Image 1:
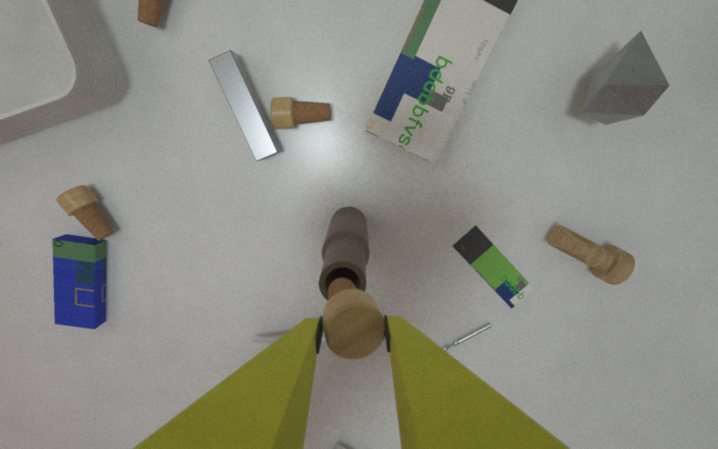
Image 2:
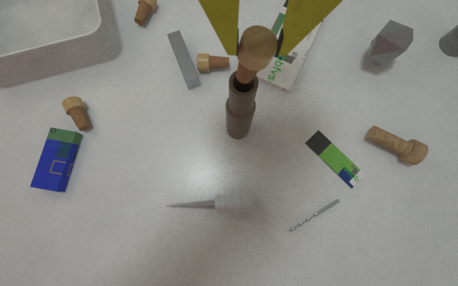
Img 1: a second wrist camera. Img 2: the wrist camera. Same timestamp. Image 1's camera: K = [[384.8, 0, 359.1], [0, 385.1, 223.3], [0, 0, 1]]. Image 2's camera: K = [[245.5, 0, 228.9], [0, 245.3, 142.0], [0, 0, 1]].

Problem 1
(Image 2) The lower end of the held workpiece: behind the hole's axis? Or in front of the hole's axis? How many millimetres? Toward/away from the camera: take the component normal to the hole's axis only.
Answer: behind, 0.5 mm

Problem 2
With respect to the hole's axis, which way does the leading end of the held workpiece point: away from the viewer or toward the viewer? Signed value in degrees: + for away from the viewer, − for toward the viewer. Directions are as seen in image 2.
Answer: -2.1

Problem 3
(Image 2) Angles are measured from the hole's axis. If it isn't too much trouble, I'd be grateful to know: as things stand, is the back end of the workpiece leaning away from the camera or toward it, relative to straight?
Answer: Away

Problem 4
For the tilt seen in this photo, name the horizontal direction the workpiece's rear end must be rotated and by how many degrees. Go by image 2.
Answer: Left, 9.5°

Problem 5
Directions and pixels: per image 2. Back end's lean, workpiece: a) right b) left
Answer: a
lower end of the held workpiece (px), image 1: (341, 290)
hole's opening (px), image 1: (342, 283)
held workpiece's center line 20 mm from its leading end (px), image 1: (348, 309)
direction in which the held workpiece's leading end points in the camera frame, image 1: [-0.17, -0.20, 0.96]
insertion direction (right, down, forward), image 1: [0.00, -0.23, 0.97]
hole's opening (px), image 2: (243, 82)
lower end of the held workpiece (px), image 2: (244, 75)
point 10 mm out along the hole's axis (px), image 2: (244, 75)
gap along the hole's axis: 9.1 mm
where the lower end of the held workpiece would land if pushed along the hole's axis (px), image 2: (243, 81)
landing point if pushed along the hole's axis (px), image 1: (342, 282)
